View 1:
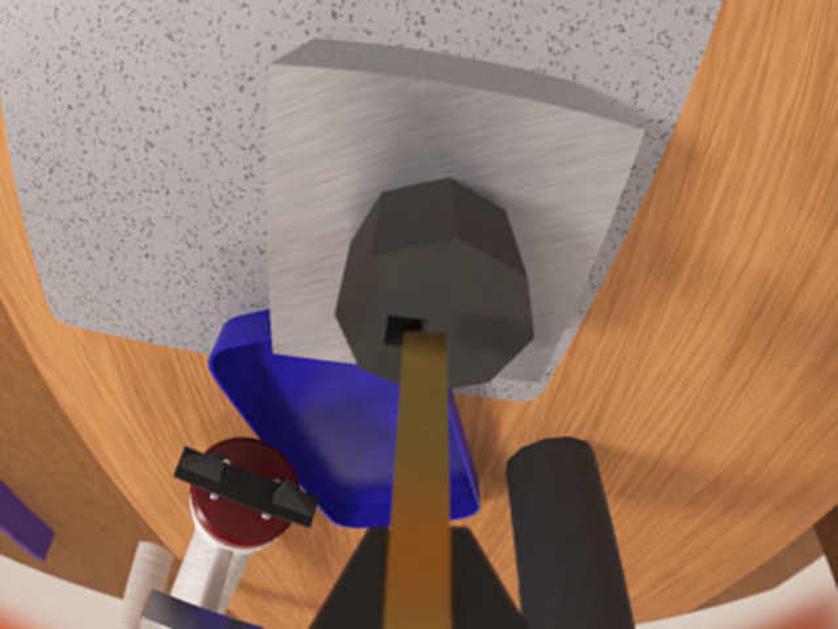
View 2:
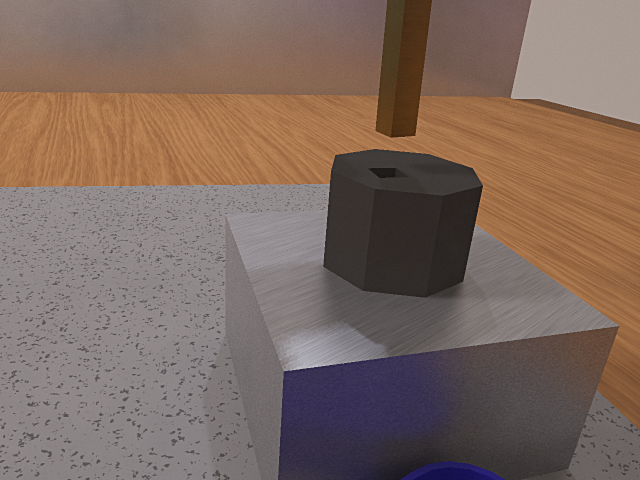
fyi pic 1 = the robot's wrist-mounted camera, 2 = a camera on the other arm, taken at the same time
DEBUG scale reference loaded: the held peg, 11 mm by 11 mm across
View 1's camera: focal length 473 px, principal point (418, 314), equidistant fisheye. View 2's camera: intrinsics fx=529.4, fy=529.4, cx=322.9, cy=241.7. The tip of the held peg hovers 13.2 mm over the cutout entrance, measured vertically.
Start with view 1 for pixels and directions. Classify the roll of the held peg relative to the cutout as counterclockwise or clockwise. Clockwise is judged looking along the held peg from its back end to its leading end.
Counterclockwise
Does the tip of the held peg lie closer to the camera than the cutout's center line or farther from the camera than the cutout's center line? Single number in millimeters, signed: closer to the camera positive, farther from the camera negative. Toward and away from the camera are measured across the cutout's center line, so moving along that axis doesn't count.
6.7
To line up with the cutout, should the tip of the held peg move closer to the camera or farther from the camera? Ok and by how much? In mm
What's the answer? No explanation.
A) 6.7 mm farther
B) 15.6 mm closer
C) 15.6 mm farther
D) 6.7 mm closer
A
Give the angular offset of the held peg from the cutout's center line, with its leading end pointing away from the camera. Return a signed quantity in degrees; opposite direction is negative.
0.1
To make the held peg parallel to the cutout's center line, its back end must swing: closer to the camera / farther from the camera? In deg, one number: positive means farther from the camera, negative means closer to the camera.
0.1
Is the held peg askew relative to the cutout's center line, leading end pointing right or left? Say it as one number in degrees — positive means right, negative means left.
1.5
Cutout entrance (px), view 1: (405, 332)
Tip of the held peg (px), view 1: (424, 347)
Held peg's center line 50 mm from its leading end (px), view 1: (420, 520)
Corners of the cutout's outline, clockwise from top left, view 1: (387, 315), (428, 319), (422, 349), (383, 344)
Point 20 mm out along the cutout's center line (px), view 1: (404, 382)
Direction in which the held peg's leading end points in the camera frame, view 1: [0.03, -0.64, 0.77]
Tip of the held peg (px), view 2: (395, 133)
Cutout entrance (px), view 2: (387, 172)
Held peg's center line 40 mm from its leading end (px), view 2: (407, 20)
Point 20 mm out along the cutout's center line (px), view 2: (394, 119)
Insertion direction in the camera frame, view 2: [-0.07, 0.91, 0.41]
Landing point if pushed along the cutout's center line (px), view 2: (390, 166)
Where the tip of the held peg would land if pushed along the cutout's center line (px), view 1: (424, 315)
